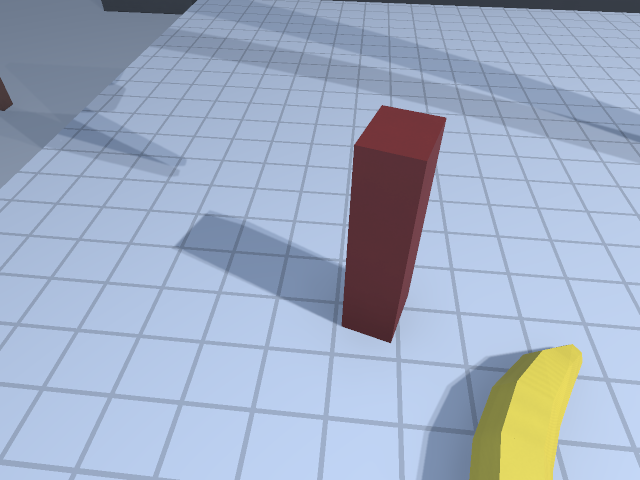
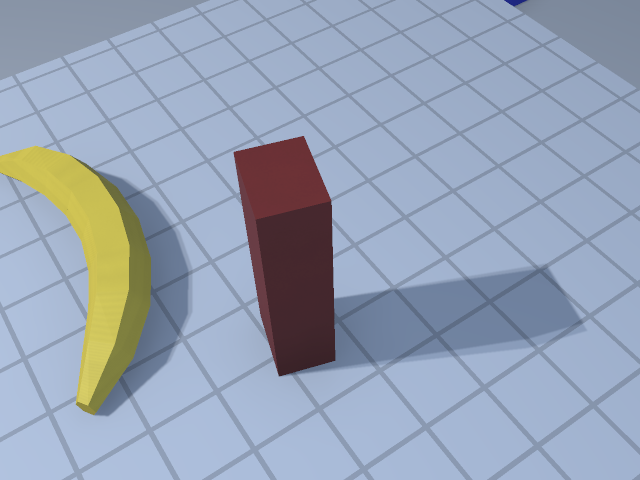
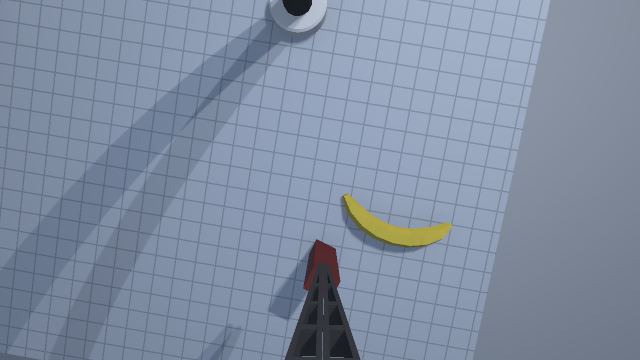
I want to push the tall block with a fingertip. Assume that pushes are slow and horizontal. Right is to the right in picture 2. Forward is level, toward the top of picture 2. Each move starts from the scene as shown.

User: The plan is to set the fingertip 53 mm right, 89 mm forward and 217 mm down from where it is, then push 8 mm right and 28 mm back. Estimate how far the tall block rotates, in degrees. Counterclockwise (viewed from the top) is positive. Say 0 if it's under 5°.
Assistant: -23

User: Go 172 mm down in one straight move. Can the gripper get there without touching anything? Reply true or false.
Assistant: true
